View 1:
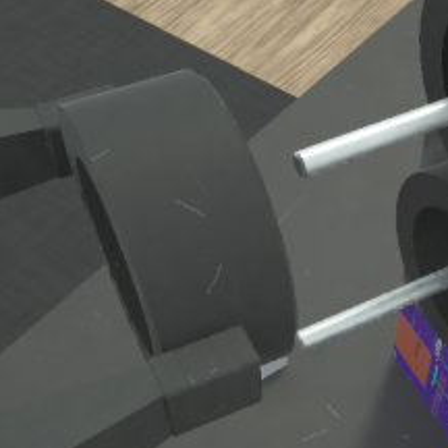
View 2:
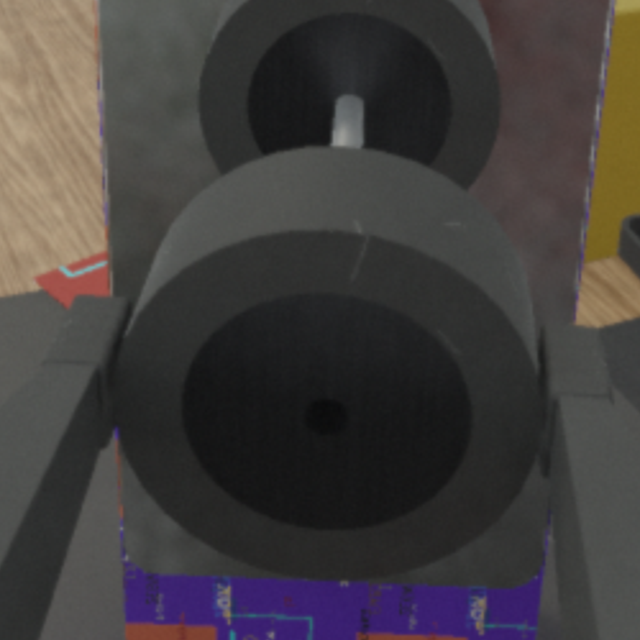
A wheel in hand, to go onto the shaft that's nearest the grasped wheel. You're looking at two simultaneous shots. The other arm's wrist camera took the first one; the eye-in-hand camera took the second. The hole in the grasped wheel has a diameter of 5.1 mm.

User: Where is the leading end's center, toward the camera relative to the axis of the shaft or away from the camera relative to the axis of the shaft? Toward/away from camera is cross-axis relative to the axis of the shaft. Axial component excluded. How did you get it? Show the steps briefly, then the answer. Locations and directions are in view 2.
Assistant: View 2: leading end at (339, 314), shaft at (340, 229)
View 1: leading end at (236, 216), shaft at (298, 165)
Let g be the gap along the axis, d the offset away from view 2's camera, and s the offset to the right in view 2
s ≈ 0.6 mm
In view 2 it looks 10.8 mm out along the axis: 0.5 g + 0.87 d = 10.8
In view 1 it looks 12.2 mm out along the axis: 0.95 g + 0.25 d - 0.2 s = 12.2
Solving: g = 11.4 mm, d = 5.8 mm
=> away
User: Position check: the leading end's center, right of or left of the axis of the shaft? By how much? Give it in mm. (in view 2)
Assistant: right, 0.6 mm
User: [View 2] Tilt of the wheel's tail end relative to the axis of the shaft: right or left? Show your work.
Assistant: Leading end at (339, 314)
20 mm back along its center line: (326, 413)
If it were straight, that would be at (332, 413)
The difference has a component of 6.2 px left
At about 8.85 px/mm, that's 6.2 / 8.85 = 0.7 mm
Its tail end leans asin(0.7 / 20) = 2° that way, so its leading end points right
=> left
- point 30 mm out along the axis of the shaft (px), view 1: (122, 229)
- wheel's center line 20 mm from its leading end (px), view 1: (118, 256)
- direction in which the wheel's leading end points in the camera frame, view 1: [0.89, -0.35, 0.29]
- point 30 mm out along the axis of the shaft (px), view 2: (330, 362)
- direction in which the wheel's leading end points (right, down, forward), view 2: [0.05, -0.41, 0.91]
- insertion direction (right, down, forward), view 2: [0.02, -0.42, 0.91]
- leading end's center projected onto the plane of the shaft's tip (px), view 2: (342, 267)
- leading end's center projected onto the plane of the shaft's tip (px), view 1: (299, 192)
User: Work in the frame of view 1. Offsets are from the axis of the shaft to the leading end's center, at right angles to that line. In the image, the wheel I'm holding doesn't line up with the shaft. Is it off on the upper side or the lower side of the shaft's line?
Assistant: lower
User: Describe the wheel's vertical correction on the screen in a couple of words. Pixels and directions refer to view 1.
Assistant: Move it up
